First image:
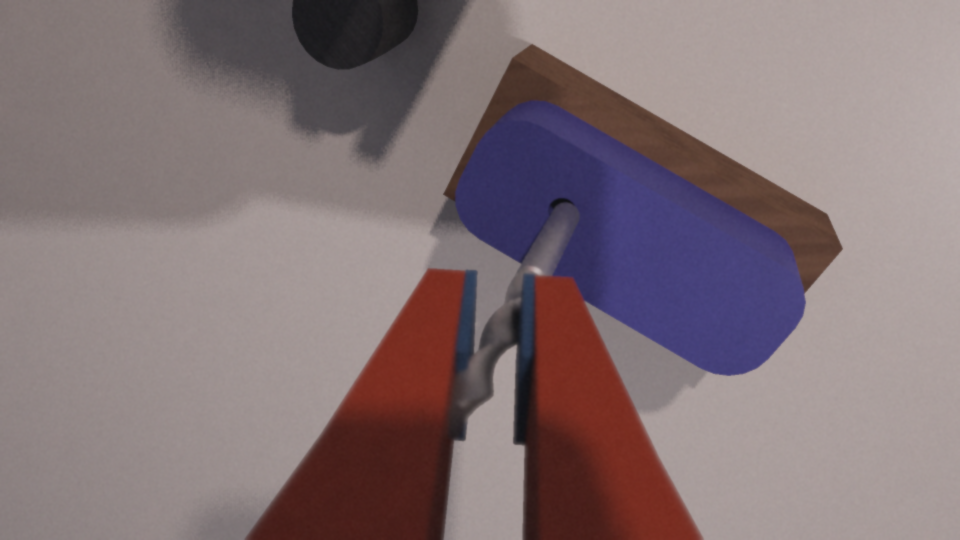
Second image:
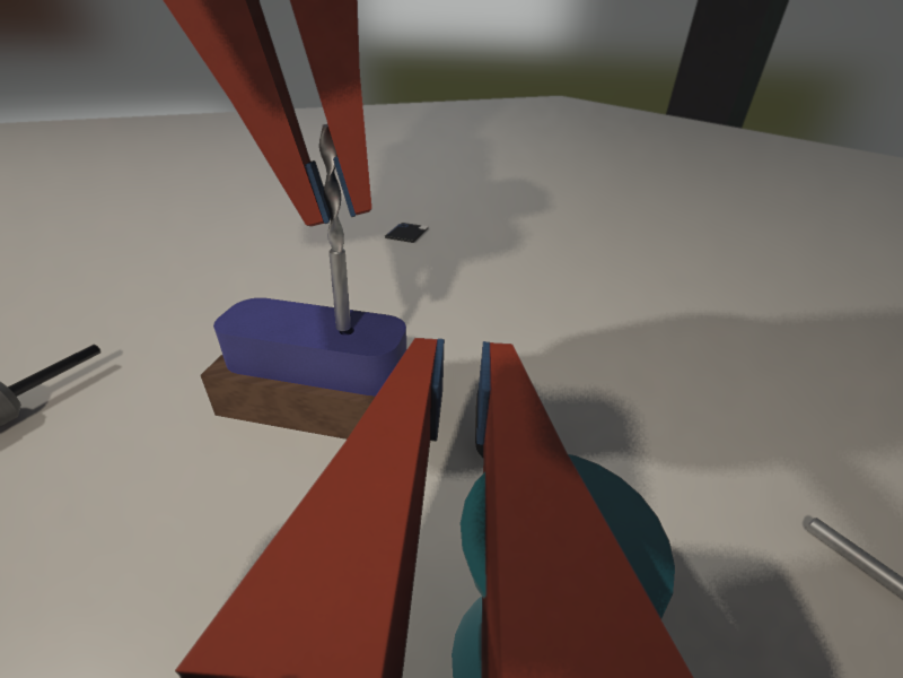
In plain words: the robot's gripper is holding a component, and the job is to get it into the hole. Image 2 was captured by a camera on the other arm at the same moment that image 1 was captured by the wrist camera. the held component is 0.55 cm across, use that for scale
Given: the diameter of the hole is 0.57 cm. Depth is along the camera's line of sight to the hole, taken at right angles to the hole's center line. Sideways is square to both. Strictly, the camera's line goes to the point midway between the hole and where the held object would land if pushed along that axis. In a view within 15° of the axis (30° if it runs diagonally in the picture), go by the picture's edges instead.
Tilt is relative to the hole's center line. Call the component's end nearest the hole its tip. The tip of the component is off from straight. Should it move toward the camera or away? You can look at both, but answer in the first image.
away

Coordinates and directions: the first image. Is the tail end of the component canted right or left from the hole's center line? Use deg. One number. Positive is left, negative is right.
1
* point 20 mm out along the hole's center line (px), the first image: (544, 249)
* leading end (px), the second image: (343, 328)
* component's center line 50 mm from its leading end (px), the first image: (498, 340)
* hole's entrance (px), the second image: (346, 330)

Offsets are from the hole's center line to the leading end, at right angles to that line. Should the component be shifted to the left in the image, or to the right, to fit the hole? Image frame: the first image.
It should be shifted to the left.

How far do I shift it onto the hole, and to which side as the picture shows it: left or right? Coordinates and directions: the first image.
1.1 mm to the left
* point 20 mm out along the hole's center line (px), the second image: (341, 283)
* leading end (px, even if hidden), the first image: (566, 214)
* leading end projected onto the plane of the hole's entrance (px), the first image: (567, 212)
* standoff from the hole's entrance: 1.2 mm
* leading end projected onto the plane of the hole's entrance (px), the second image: (343, 331)
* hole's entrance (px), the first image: (562, 211)
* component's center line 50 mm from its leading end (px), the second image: (332, 192)
